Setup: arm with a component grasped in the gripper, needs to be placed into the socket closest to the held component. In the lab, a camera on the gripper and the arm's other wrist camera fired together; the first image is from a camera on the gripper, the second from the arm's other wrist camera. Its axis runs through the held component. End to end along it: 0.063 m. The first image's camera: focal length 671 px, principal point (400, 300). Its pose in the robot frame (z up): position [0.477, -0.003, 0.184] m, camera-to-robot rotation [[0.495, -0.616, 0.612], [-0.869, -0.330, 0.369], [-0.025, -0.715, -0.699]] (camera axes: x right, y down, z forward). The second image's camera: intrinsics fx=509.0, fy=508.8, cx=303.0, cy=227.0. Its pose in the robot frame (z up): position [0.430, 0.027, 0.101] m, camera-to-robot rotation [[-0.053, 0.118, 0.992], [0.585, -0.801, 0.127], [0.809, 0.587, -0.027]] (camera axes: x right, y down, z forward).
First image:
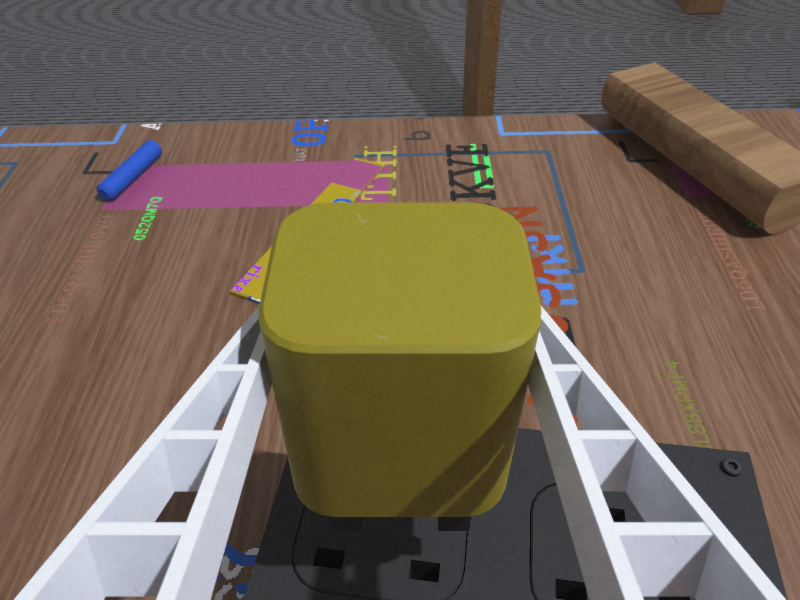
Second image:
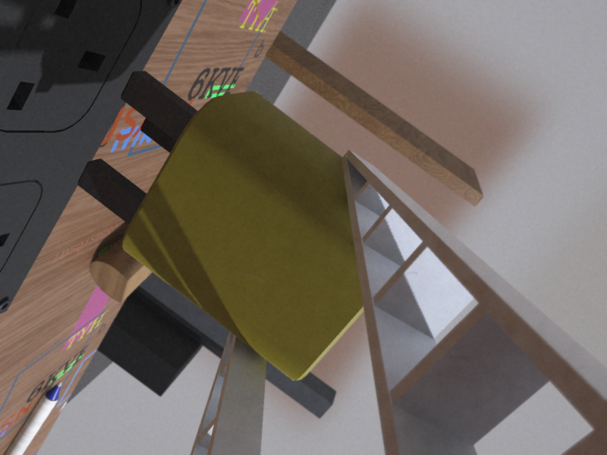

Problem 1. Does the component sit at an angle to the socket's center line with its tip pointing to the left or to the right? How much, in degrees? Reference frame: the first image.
Left, 1°
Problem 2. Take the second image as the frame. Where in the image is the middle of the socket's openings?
(72, 56)
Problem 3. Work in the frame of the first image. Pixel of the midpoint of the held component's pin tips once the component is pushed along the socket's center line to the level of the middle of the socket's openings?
(402, 524)
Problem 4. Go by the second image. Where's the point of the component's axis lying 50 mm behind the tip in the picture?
(312, 260)
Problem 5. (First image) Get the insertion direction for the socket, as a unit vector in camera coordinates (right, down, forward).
[0.03, 0.71, 0.70]
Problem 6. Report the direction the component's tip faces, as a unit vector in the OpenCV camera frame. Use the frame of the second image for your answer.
[-0.79, -0.61, 0.02]
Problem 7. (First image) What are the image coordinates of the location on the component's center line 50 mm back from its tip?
(400, 324)
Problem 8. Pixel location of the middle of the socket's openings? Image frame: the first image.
(383, 525)
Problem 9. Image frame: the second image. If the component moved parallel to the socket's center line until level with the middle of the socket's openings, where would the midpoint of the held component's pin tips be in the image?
(66, 74)
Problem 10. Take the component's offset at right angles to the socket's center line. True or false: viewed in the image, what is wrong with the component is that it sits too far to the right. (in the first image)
True
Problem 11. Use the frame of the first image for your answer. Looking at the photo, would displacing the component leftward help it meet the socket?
Yes
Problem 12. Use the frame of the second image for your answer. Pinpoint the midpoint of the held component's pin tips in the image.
(134, 123)
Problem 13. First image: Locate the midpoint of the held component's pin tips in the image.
(400, 482)
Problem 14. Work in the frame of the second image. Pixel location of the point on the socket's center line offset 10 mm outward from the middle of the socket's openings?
(108, 83)
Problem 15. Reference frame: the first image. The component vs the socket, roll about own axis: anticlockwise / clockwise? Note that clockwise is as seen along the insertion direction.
Anticlockwise
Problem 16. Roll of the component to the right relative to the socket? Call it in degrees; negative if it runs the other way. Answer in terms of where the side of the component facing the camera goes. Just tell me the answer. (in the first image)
8
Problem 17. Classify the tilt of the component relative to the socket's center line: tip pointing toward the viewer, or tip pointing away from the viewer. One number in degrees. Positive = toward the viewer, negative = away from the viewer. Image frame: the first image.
0
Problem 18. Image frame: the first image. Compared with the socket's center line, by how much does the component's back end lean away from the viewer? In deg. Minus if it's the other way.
0
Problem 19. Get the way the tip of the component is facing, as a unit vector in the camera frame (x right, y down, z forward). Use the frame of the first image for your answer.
[0.00, 0.71, 0.70]
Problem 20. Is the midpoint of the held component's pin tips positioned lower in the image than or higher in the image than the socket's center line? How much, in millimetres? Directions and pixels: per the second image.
Lower, 4.0 mm
